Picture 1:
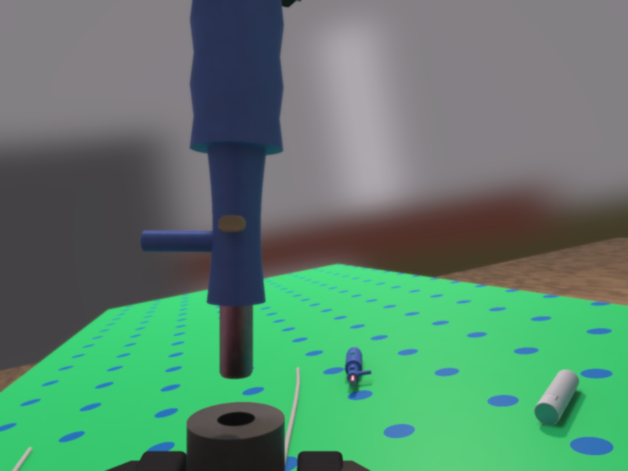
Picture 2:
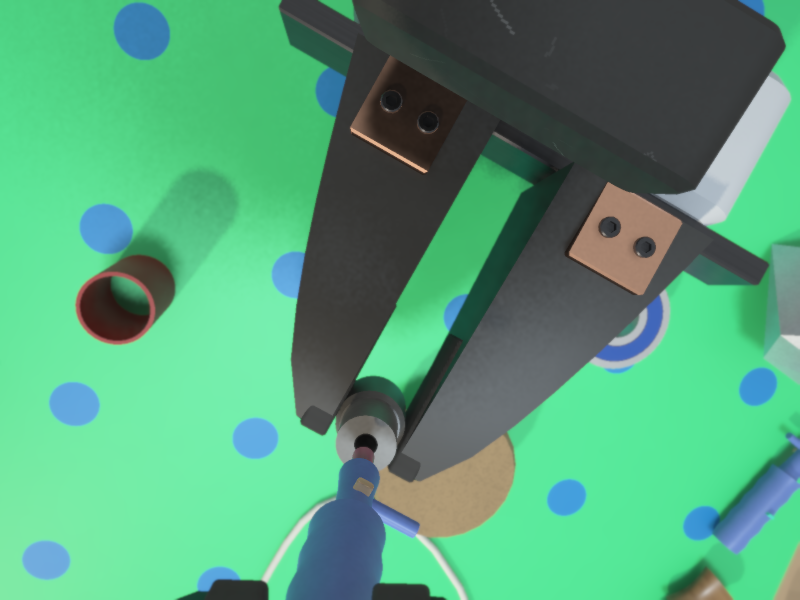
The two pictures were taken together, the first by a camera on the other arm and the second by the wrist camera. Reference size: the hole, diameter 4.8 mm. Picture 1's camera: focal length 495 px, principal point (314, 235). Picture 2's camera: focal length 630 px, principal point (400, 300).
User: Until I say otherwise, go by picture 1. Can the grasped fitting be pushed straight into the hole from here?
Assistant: Yes. It's lined up and straight, so slide it straight in.
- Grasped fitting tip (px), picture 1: (236, 374)
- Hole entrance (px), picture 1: (236, 418)
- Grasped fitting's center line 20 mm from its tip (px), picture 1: (236, 217)
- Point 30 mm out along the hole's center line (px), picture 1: (235, 183)
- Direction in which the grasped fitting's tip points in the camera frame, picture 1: [-0.01, 1.00, 0.01]
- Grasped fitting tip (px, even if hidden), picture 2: (363, 456)
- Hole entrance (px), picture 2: (365, 444)
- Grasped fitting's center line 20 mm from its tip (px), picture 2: (352, 506)
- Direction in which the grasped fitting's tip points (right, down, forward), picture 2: [0.03, -0.17, 0.99]
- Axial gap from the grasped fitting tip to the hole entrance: 5.7 mm
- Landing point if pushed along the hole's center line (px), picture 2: (366, 444)
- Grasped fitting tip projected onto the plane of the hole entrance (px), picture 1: (236, 418)
